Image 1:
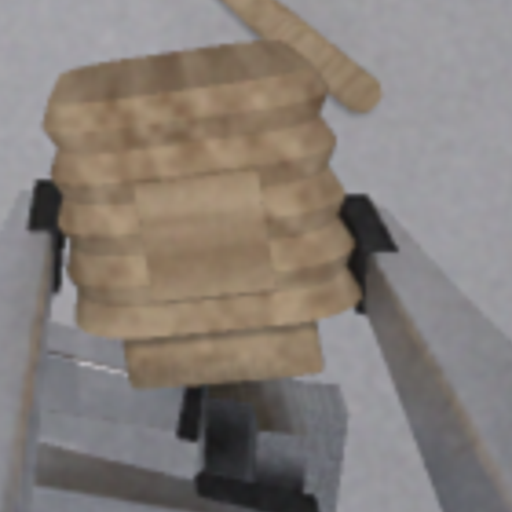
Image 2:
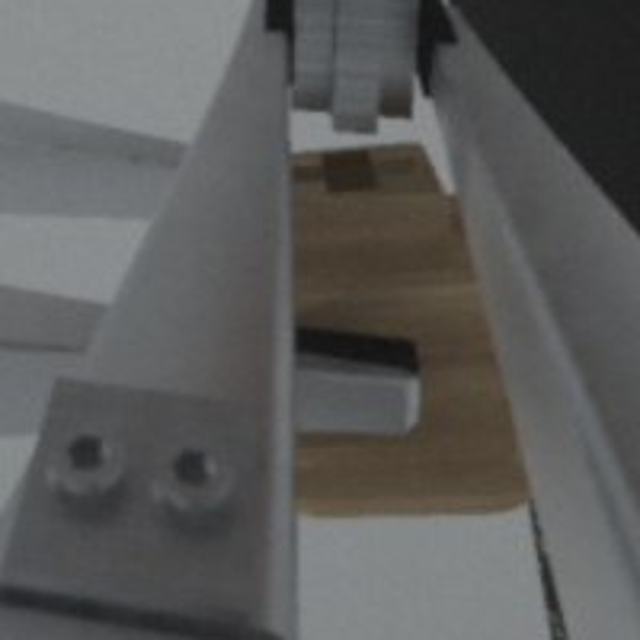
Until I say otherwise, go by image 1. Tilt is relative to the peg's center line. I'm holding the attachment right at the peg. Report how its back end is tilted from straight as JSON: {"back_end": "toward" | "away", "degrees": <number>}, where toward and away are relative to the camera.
{"back_end": "away", "degrees": 8}
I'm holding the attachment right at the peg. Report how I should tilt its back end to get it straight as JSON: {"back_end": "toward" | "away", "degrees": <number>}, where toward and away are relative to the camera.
{"back_end": "toward", "degrees": 8}
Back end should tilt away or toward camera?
toward
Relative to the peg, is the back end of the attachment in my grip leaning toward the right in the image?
No
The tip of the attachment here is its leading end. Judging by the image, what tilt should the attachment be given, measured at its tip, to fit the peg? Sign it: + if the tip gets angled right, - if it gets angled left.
-14°
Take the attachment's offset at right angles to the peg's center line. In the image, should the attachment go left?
No
